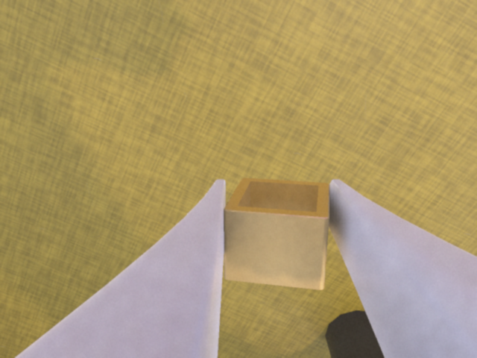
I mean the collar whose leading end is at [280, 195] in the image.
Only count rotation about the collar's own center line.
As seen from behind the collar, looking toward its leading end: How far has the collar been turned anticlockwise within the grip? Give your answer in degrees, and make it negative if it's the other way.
11
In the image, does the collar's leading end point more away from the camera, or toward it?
Toward
